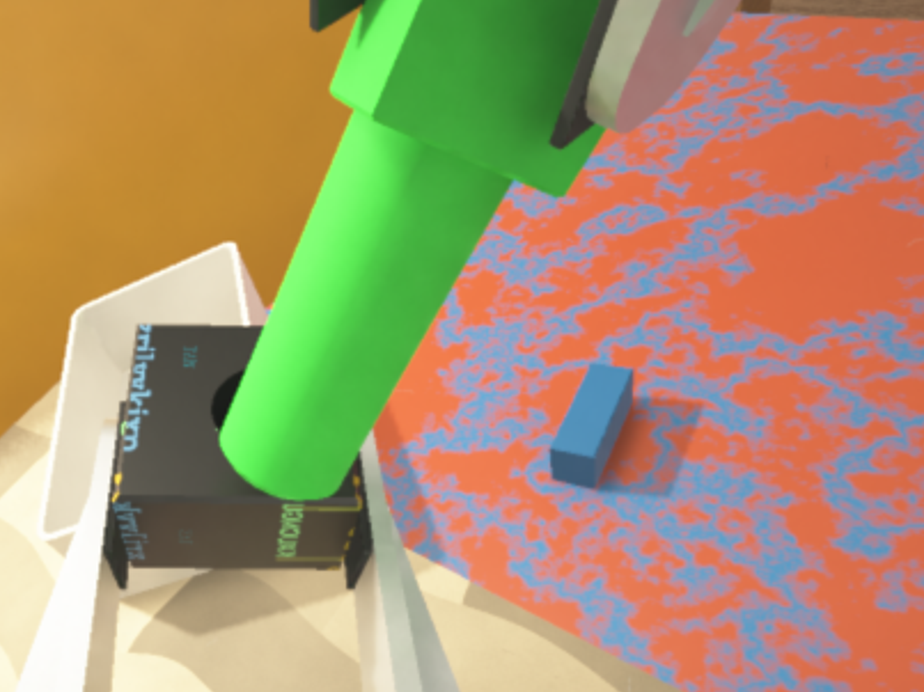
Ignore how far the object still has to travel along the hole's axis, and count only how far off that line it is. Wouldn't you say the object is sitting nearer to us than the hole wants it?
Yes
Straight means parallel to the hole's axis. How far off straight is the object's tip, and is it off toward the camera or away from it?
22°, toward the camera
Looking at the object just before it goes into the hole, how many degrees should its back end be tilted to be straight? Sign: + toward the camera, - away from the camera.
+22°
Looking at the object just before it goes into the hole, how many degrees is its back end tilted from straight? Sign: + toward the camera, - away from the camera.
-22°
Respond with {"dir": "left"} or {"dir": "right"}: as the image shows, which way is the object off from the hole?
{"dir": "right"}
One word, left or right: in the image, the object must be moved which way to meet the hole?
left
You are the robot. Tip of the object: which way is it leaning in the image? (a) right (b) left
b
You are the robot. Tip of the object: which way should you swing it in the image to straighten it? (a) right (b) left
a
